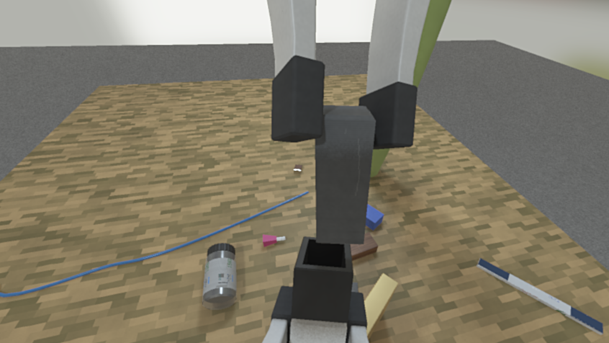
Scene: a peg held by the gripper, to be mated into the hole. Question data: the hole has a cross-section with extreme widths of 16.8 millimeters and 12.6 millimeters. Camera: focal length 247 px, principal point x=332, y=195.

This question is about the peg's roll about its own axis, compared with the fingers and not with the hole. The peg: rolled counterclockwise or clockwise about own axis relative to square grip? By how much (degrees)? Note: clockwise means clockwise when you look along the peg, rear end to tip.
Clockwise, 27 degrees
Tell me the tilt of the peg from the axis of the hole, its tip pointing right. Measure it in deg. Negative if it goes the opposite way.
+3
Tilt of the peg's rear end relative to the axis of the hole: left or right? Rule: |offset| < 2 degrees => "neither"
Left
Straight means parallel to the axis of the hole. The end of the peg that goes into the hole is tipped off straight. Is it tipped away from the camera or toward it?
away
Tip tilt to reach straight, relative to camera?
11° toward the camera.
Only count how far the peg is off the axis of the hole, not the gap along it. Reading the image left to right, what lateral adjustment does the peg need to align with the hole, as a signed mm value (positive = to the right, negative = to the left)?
-3.7 mm
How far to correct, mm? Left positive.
3.7 mm
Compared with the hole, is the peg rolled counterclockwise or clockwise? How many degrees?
0 degrees
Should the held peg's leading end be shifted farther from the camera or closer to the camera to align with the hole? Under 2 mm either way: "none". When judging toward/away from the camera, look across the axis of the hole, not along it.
Farther
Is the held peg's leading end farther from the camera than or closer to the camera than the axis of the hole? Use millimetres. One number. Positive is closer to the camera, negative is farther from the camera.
+4.6
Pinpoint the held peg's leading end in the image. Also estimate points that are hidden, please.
x=340, y=227
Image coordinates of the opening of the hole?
x=325, y=252
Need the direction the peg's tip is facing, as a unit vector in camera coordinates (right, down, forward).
[-0.02, 0.89, 0.45]
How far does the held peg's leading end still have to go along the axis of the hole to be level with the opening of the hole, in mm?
10.8 mm
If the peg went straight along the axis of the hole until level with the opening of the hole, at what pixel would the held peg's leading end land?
x=336, y=260
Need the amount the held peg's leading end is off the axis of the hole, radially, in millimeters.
5.9 mm
